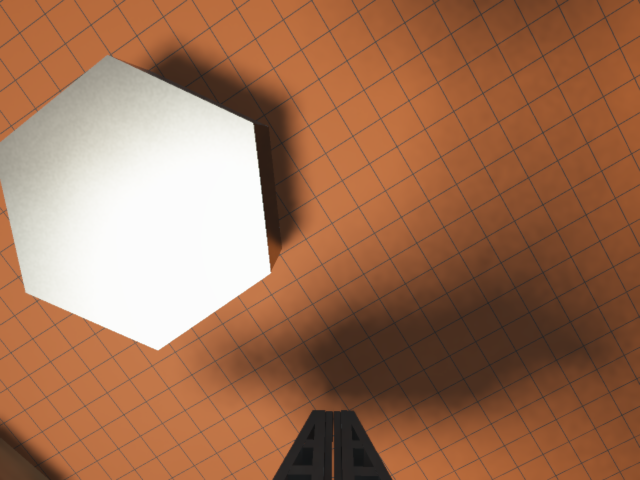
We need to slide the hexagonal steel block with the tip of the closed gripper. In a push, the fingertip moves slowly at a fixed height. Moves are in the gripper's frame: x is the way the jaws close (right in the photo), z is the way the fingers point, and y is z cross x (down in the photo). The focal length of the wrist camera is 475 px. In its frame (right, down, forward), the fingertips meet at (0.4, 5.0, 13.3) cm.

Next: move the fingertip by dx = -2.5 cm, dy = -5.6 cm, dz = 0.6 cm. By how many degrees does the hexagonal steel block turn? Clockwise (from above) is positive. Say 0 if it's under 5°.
-14

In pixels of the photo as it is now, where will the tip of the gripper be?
(239, 220)

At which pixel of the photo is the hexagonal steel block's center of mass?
(154, 204)

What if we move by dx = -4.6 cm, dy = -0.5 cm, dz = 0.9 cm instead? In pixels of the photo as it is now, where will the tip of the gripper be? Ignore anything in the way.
(179, 381)

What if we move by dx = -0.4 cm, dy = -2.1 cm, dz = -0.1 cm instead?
(318, 353)

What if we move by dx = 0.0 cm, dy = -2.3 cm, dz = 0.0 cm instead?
(333, 345)

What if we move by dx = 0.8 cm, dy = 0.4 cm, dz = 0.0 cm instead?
(363, 429)
